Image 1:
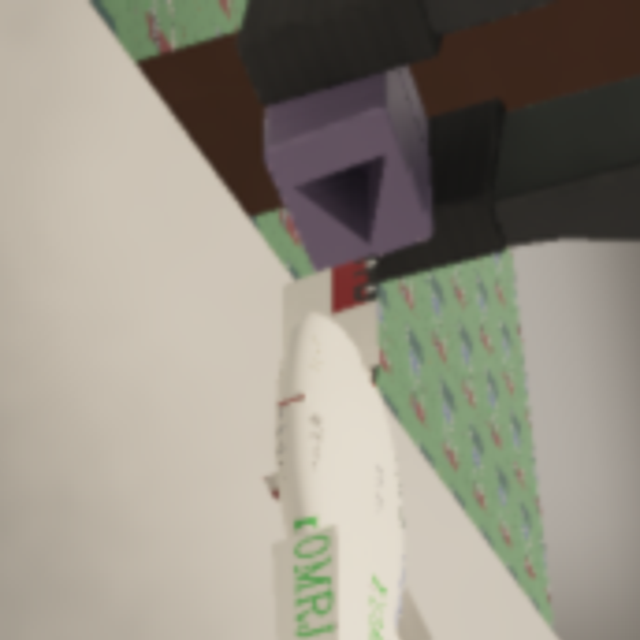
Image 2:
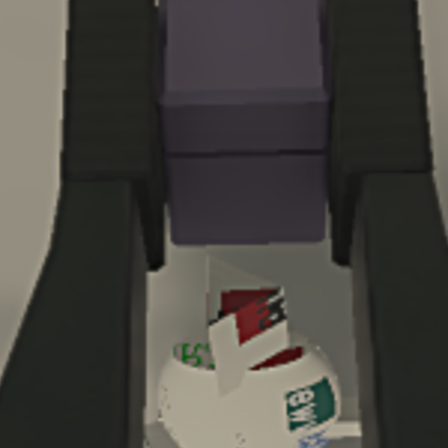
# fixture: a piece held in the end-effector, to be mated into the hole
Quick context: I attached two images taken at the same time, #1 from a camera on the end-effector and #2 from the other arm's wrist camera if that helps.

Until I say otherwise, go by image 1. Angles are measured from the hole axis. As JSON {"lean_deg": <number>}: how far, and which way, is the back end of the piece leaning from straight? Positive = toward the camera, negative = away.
{"lean_deg": -3}
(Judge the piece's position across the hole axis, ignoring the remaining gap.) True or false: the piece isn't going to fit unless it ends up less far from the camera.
False
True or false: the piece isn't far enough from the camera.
True
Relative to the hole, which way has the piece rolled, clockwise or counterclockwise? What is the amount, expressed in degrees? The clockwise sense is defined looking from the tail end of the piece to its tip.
0°
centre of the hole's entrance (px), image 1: [349, 196]
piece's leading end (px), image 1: [340, 290]
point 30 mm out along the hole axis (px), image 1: [351, 363]
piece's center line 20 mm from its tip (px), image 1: [341, 423]
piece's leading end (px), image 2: [232, 289]
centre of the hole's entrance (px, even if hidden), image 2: [246, 189]
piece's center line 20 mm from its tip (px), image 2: [244, 370]
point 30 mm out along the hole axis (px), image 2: [250, 335]
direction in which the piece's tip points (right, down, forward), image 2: [-0.07, -0.61, -0.79]
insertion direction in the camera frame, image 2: [-0.02, -0.63, -0.78]
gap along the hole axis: 20.1 mm
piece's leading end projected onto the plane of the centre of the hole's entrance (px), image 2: [228, 186]
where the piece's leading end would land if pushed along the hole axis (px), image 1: [339, 182]
